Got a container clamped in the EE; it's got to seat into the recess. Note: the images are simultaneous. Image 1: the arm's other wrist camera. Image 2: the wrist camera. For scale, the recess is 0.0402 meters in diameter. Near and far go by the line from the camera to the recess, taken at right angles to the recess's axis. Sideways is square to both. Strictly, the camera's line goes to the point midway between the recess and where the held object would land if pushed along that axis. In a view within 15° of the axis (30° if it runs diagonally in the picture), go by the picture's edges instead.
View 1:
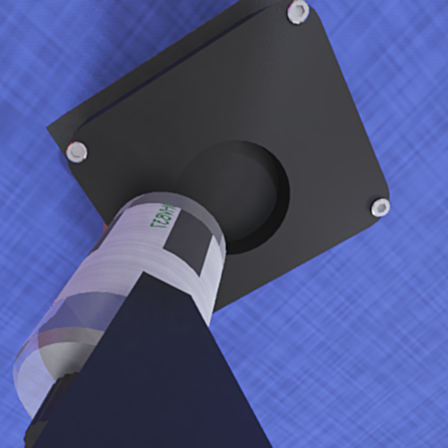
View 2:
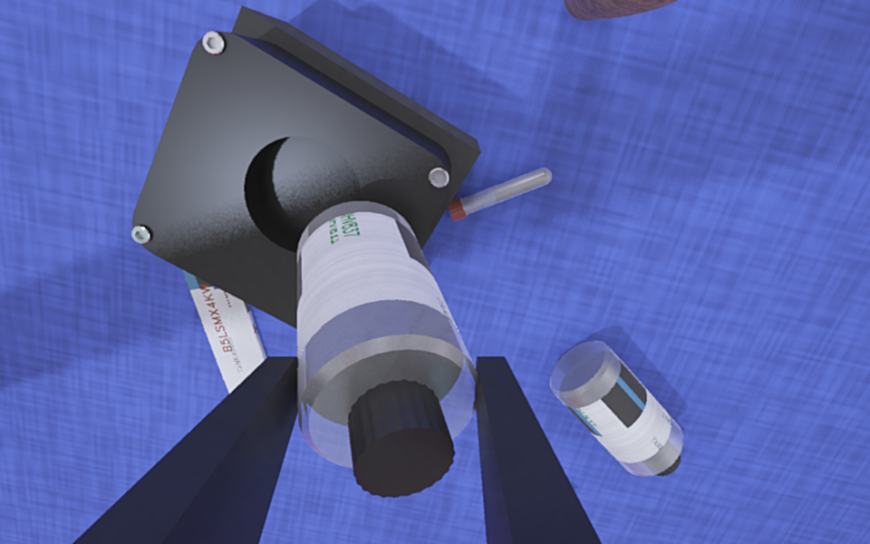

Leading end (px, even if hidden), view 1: (168, 243)
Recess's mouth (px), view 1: (232, 200)
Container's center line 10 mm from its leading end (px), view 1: (160, 259)
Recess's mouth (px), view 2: (303, 197)
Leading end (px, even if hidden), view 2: (358, 253)
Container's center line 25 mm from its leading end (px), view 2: (367, 295)
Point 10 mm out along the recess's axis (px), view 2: (293, 204)
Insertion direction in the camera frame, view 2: [0.04, -0.35, 0.94]
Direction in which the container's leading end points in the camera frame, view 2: [-0.24, -0.50, 0.83]
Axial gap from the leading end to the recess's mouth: 13.0 mm
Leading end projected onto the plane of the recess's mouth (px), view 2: (365, 241)
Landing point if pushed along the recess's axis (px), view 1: (165, 231)
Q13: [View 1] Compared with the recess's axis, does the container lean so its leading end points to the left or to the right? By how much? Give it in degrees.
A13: 19.5° right
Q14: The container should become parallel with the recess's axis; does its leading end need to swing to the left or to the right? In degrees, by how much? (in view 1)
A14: 19.5° left
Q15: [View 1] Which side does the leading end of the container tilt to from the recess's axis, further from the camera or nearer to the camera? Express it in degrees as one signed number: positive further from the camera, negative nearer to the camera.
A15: -1.3
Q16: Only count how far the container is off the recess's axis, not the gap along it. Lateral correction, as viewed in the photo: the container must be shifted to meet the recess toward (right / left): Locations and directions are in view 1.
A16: Right
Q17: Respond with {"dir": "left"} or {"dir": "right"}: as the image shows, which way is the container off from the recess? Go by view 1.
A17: {"dir": "left"}
